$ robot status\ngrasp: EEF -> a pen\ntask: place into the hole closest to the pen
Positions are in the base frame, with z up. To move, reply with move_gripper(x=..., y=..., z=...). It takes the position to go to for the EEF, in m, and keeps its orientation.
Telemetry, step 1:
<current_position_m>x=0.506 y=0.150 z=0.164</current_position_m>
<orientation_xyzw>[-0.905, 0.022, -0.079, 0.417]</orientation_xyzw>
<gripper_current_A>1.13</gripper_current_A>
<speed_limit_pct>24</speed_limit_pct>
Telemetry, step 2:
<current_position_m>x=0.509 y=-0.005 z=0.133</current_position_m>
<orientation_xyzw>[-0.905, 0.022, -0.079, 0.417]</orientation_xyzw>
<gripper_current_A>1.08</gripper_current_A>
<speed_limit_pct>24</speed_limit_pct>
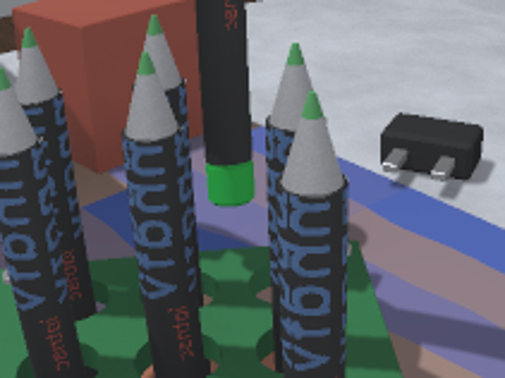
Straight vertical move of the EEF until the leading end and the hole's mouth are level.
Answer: move_gripper(x=0.509, y=-0.005, z=0.117)

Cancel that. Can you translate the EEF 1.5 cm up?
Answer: move_gripper(x=0.509, y=-0.005, z=0.148)

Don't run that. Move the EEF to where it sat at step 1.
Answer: move_gripper(x=0.506, y=0.150, z=0.164)
